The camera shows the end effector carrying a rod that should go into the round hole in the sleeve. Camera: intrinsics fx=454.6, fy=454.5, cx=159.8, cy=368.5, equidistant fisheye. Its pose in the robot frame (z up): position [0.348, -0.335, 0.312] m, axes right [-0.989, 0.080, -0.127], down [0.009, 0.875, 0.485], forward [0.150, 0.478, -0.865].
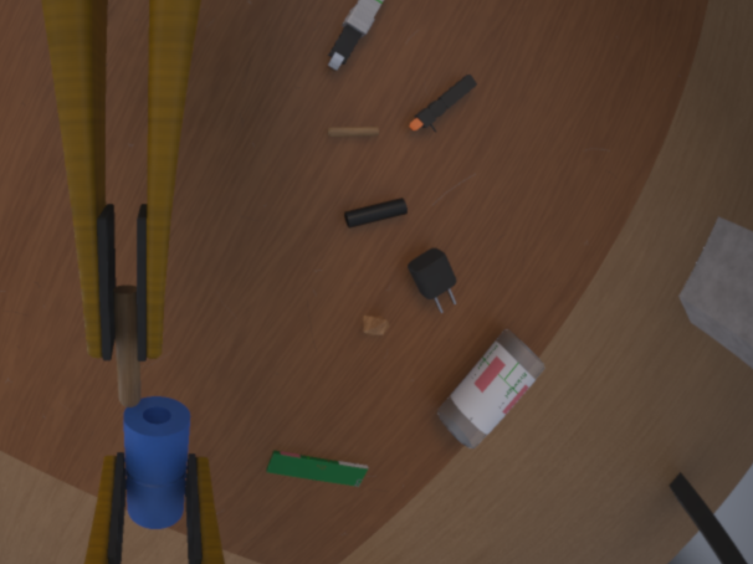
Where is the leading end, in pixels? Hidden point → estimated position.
(130, 405)
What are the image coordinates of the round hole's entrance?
(156, 415)
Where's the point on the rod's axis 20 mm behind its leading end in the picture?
(127, 343)
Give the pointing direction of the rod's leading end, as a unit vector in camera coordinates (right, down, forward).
[0.00, 0.86, 0.51]
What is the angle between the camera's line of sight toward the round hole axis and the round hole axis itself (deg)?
53°
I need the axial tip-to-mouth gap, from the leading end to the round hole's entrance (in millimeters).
1 mm
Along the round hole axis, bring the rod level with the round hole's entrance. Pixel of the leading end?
(130, 407)
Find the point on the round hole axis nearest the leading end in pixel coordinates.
(156, 413)
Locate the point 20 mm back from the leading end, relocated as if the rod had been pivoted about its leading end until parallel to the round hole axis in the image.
(128, 343)
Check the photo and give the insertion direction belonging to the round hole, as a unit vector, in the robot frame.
[0.10, 0.99, -0.03]
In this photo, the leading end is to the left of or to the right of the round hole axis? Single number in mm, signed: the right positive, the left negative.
-8
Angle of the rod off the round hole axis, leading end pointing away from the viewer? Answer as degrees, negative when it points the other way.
0
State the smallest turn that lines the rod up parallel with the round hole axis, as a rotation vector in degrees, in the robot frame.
[0, 0, -1]
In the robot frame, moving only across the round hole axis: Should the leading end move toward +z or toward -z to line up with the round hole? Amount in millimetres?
+z, 3 mm
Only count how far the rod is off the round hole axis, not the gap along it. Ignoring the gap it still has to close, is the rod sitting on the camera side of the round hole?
No
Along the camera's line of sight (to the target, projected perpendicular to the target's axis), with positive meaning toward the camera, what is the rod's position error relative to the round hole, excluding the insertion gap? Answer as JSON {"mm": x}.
{"mm": -4}
